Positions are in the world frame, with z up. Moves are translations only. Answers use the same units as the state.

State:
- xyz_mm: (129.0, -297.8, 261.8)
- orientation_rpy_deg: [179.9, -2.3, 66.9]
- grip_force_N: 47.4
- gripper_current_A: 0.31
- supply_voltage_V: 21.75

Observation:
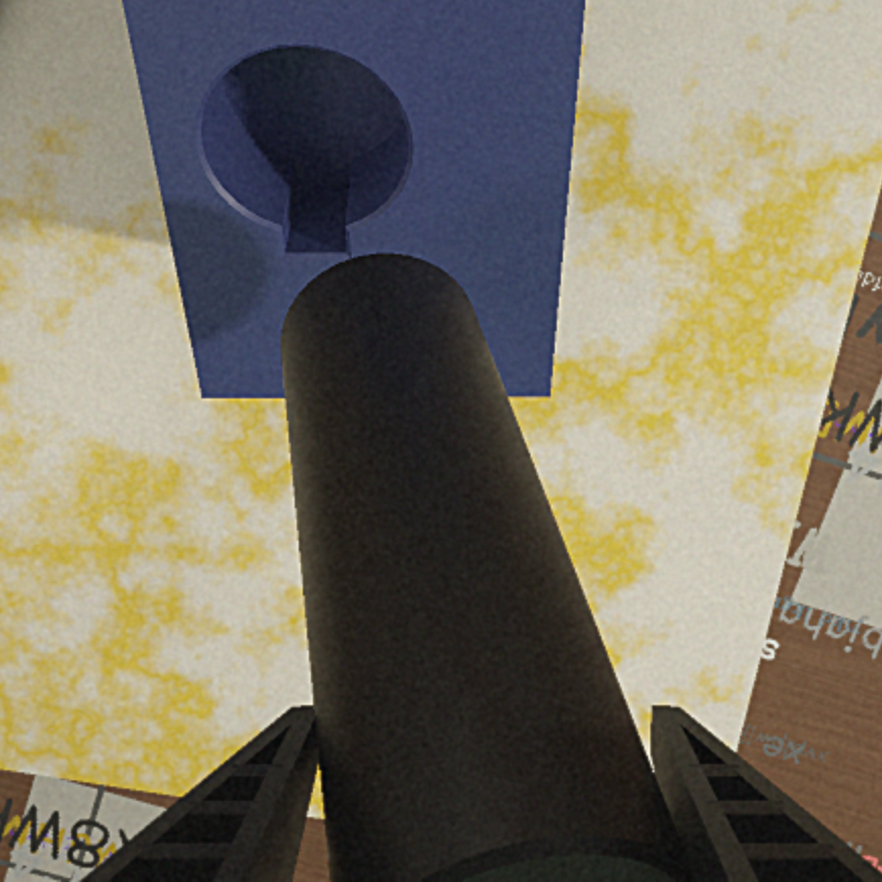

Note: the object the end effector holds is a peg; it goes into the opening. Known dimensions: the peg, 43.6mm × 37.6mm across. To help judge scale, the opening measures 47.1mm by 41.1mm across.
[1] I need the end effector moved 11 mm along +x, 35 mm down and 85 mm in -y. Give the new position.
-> (140.0, -382.8, 226.8)
